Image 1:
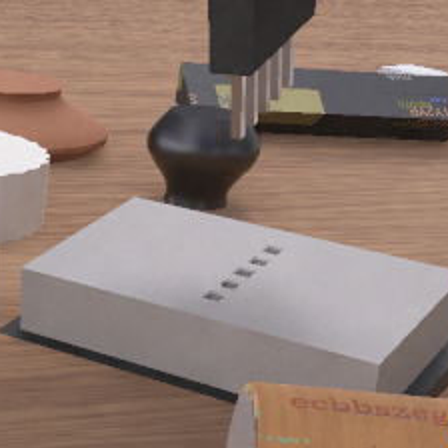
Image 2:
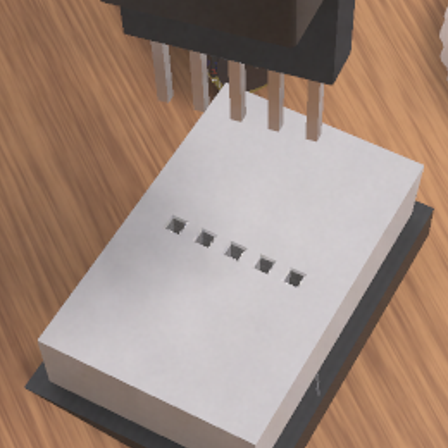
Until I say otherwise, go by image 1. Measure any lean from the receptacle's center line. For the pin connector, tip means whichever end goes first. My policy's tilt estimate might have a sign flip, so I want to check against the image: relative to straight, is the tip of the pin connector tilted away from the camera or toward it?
The tip is tilted away from the camera.
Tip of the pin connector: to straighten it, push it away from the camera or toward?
Toward
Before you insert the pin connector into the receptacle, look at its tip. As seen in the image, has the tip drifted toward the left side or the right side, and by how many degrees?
The right side, 5 degrees
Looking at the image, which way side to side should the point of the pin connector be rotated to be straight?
Left
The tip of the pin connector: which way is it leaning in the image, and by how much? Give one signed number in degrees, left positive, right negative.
-5°
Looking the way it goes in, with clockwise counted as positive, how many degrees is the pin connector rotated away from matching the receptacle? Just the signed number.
-6
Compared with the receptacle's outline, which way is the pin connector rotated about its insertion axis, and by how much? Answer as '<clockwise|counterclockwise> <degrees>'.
counterclockwise 6
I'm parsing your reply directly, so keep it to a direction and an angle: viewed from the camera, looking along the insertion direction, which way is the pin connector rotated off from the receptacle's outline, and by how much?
counterclockwise 6°
